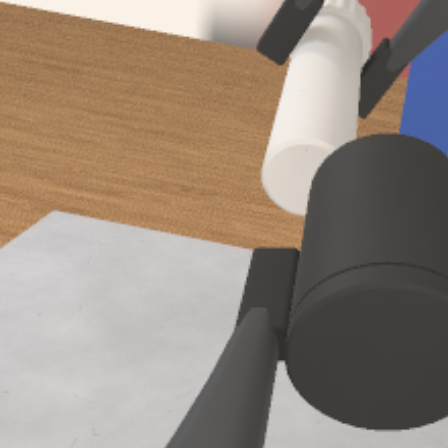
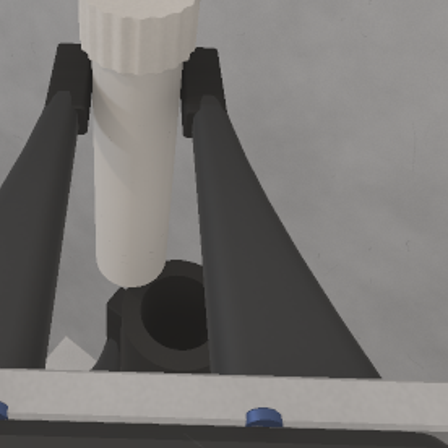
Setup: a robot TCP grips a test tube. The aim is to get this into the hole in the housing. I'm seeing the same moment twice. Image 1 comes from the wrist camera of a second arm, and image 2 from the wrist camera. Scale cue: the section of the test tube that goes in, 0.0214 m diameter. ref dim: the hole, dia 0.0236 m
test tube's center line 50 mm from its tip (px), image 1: (322, 89)
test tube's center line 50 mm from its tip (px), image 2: (134, 140)
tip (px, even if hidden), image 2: (131, 257)
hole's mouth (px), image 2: (179, 310)
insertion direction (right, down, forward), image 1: [0.00, 0.59, -0.81]
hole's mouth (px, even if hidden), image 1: (387, 203)
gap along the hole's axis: 10 mm
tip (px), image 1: (307, 181)
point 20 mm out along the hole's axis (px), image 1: (387, 158)
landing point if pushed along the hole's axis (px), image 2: (130, 276)
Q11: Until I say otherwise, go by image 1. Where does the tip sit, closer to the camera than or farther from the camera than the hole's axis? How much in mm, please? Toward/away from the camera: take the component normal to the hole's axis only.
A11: farther, 2 mm
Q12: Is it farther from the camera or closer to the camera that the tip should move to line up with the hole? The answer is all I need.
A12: closer
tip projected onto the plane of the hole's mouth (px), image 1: (303, 204)
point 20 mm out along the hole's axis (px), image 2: (184, 271)
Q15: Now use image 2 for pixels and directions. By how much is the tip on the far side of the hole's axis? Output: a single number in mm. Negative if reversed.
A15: +10
